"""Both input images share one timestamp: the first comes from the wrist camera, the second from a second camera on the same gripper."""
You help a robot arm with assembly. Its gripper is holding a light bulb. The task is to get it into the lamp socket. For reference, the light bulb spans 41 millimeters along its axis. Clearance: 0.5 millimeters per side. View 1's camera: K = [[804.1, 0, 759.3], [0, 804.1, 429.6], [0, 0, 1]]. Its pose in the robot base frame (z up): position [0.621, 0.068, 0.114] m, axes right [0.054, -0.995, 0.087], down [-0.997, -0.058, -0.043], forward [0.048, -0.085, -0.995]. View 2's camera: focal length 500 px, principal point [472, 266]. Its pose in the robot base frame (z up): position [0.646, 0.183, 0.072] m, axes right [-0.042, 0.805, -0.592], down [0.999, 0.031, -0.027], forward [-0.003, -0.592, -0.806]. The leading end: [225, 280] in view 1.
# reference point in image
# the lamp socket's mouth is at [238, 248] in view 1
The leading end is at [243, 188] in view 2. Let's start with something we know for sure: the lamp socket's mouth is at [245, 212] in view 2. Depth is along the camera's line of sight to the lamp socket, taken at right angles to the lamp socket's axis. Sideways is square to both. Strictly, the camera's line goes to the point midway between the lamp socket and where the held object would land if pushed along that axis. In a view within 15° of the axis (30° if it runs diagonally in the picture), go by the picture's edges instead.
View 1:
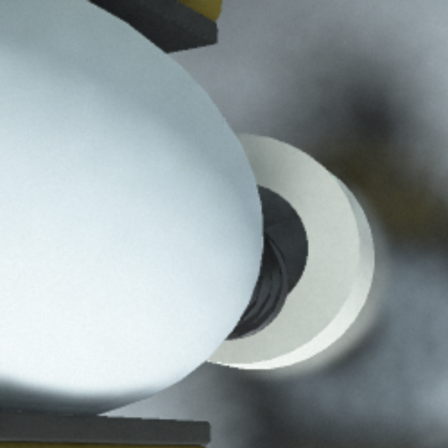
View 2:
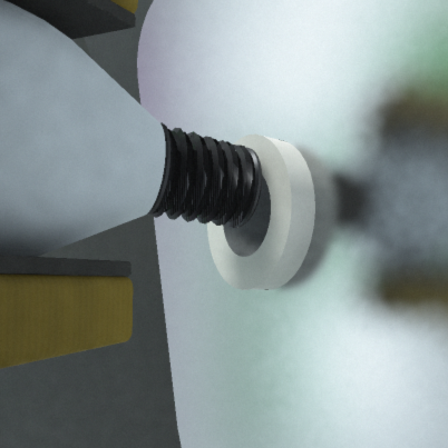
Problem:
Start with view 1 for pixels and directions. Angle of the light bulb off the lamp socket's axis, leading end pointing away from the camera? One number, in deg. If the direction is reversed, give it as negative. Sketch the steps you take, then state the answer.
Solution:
Leading end at [225, 280]
20 mm back along its center line: [87, 234]
If it were straight, that would be at [62, 215]
The difference has a component of 29.5 px closer to the camera
At about 14.86 px/mm, that's 29.5 / 14.86 = 2.0 mm
Its rear end leans asin(2.0 / 20) = 6° that way, so its leading end points farther from the camera
=> 6
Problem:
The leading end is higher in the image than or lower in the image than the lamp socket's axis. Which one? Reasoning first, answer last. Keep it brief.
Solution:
Leading end at [225, 280], lamp socket at [238, 248]
Gap along the axis ≈ 0.7 mm
Pushed straight in, it lands at [229, 282]
Its miss has a component of 34.5 px down in the image
Scale that way ≈ 10.41 px/mm
Offset = 34.5 / 10.41 = 3.3 mm
=> lower
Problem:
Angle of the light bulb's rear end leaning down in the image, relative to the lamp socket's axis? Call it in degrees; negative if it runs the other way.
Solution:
1
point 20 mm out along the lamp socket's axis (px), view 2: [75, 191]
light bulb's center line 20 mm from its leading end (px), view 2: [67, 151]
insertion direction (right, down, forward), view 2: [0.59, 0.03, 0.81]
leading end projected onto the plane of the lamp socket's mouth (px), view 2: [248, 189]
